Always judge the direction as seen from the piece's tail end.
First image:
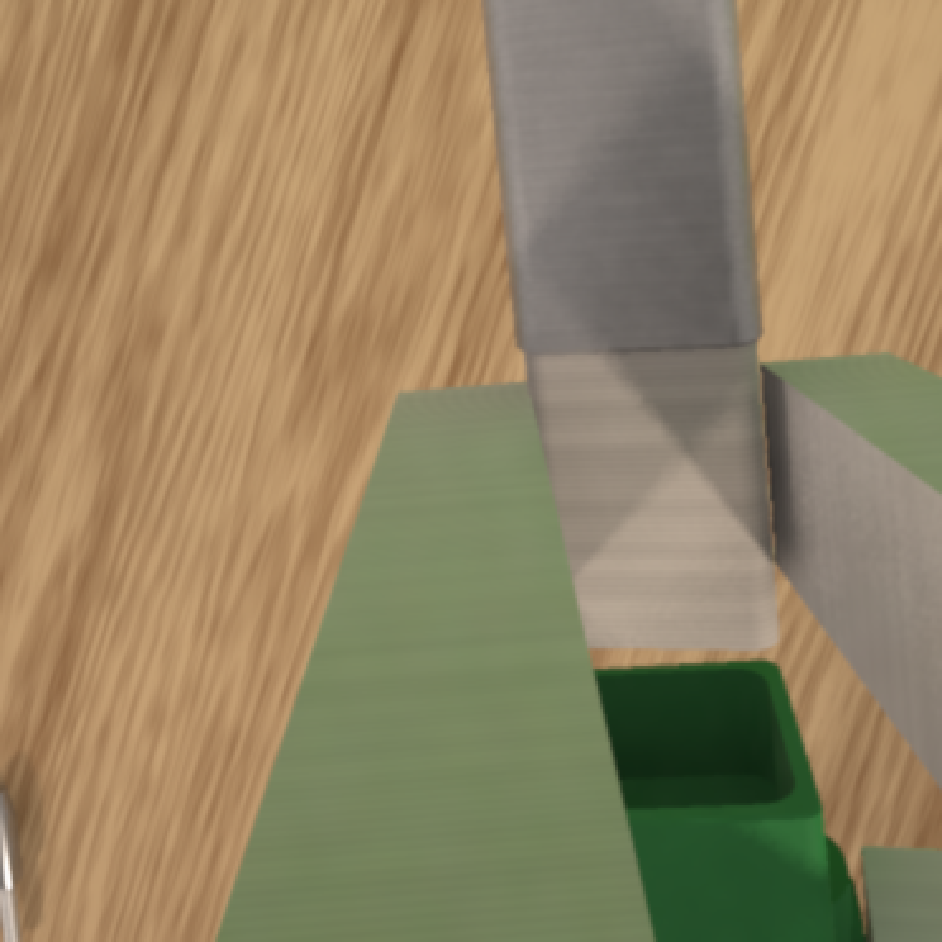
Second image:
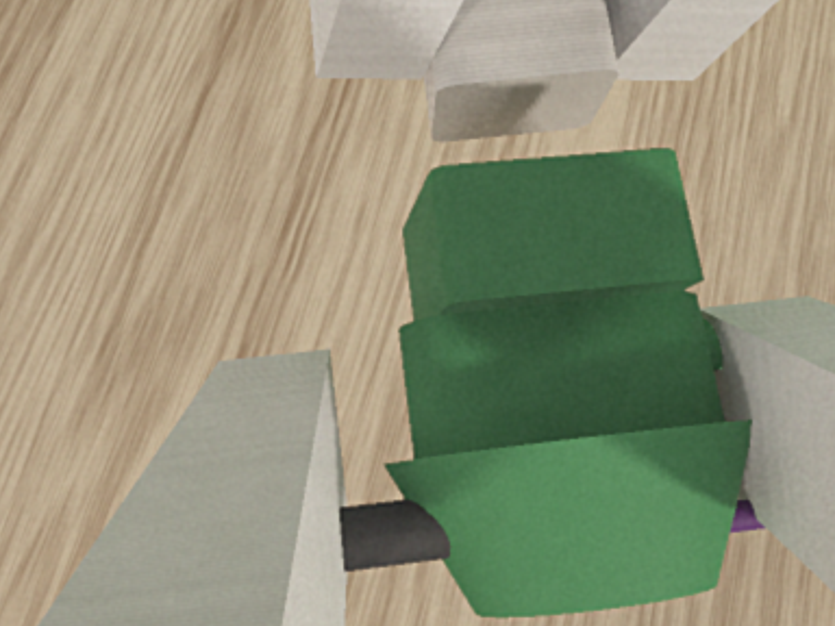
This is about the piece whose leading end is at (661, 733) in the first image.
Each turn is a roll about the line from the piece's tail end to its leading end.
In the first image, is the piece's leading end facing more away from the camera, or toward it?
Toward
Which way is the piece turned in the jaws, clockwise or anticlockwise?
Clockwise
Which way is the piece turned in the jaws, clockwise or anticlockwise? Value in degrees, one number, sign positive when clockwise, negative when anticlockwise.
7
